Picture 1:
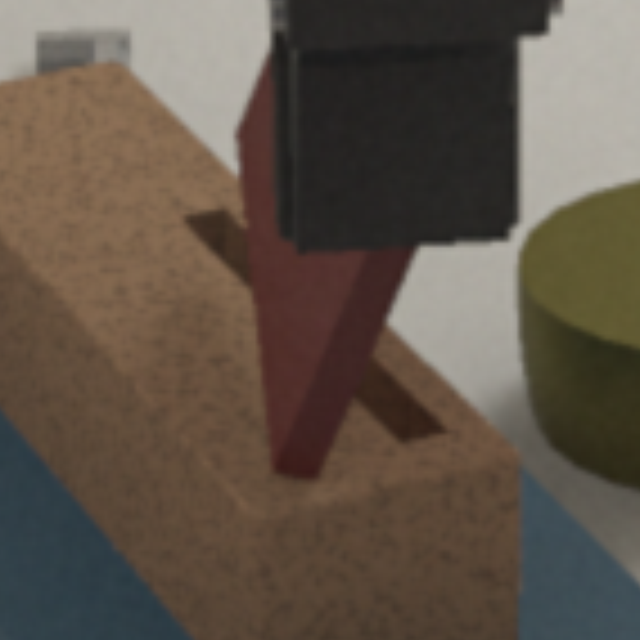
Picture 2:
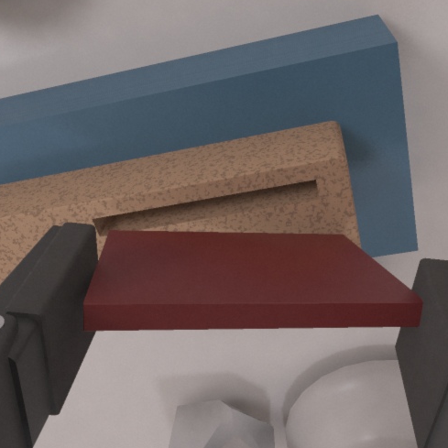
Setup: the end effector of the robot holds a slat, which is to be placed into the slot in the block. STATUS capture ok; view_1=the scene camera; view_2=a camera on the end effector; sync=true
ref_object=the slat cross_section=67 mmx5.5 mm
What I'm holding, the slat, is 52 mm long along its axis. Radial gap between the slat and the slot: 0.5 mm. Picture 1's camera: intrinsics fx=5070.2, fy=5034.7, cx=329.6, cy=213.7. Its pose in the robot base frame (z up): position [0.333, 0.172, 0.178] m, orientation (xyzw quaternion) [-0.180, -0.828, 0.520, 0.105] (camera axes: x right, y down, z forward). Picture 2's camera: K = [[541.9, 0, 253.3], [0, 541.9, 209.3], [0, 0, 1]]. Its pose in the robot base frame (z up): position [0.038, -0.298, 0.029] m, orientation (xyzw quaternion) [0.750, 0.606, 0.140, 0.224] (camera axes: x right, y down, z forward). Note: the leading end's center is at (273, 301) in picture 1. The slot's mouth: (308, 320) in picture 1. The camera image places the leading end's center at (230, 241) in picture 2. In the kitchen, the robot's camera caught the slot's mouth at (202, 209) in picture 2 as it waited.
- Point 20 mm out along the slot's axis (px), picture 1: (306, 175)
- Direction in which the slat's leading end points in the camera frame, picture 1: [-0.32, 0.77, 0.55]
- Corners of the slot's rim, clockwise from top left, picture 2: (91, 219), (315, 179), (319, 199), (99, 236)
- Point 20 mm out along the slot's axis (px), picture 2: (192, 248)
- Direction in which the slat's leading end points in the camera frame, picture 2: [-0.16, -0.22, 0.96]
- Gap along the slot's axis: 8 mm
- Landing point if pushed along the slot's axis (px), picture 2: (232, 227)
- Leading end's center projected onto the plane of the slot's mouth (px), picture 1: (274, 356)

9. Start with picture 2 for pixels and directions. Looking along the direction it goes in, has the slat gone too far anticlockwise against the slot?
No

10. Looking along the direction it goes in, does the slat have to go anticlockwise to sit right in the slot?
Yes

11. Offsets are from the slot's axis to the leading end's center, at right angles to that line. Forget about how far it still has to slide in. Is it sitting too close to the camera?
No

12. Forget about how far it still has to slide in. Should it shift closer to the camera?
Yes

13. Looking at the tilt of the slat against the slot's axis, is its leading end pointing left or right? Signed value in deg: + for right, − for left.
-9

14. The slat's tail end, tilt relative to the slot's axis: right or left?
Right

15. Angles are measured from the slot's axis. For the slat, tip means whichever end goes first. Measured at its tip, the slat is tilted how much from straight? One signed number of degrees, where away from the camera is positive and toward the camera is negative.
+20°

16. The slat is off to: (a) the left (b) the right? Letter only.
b

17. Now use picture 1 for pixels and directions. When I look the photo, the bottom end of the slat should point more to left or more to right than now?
right

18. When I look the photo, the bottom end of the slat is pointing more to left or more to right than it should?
left
